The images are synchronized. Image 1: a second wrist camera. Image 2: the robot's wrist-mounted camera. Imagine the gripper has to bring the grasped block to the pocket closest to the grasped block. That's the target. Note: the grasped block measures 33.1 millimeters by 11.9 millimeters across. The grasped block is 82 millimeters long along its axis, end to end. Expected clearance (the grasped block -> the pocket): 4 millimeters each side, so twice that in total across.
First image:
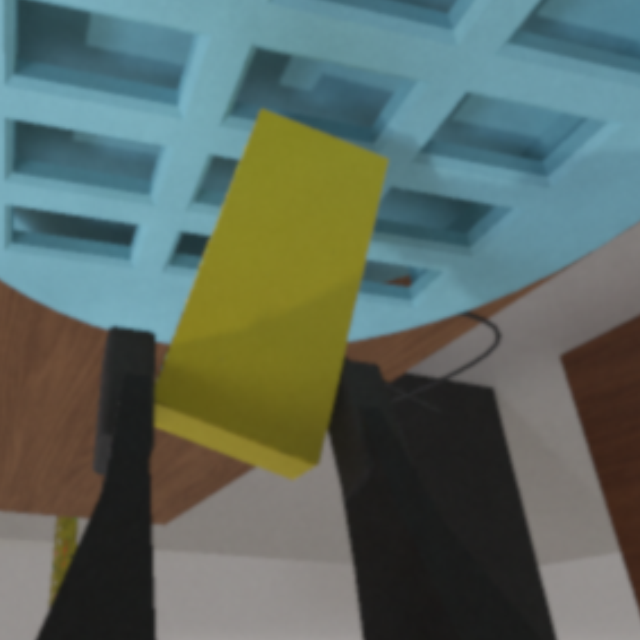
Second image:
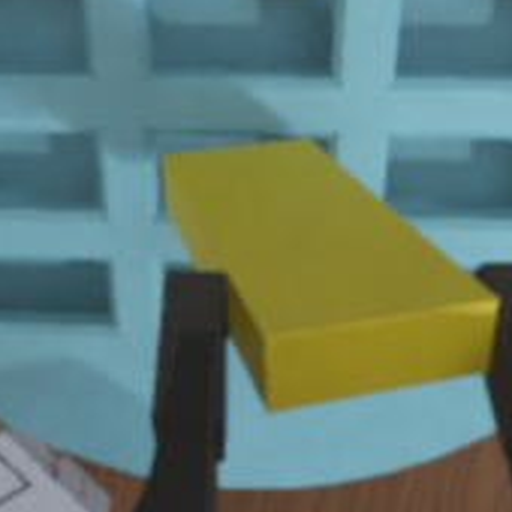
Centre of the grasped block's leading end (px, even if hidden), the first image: (315, 149)
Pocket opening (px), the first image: (320, 105)
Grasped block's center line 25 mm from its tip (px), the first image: (292, 224)
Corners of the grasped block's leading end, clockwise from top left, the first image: (262, 108), (386, 158), (364, 188), (248, 142)
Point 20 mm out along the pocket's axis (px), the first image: (329, 165)
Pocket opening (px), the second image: (239, 178)
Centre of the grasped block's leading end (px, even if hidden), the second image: (236, 171)
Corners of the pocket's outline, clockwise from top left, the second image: (150, 137), (329, 139), (325, 219), (155, 215)
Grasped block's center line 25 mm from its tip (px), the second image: (267, 211)
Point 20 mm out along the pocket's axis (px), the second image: (234, 213)
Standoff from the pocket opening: 10 mm
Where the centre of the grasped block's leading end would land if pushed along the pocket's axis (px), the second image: (238, 156)
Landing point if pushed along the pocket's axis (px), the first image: (311, 122)
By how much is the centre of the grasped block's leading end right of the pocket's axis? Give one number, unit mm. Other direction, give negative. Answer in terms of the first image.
-3
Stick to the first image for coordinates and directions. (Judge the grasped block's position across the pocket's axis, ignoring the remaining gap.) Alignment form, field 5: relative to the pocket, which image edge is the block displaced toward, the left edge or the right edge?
Left edge
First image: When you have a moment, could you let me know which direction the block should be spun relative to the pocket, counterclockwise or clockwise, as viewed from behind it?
Clockwise
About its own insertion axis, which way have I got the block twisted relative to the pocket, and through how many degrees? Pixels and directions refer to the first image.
Counterclockwise, through 2 degrees.
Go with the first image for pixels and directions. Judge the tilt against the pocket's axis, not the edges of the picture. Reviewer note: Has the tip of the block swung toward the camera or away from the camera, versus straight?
The tip has swung 7° away from the camera.
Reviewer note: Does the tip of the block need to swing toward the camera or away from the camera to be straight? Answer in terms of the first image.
The tip needs to swing 7° toward the camera.
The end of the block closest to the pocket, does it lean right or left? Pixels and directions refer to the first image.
It leans right.
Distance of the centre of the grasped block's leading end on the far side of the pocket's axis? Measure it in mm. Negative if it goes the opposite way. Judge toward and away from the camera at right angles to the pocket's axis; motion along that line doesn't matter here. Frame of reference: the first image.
5
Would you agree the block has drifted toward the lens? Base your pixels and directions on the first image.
No
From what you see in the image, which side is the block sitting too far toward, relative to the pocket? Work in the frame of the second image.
The left
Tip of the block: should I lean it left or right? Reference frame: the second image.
Right.
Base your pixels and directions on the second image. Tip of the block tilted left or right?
Left
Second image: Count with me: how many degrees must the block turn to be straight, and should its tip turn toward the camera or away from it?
6 degrees, toward the camera.
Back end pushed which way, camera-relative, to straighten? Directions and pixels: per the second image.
Away from the camera.
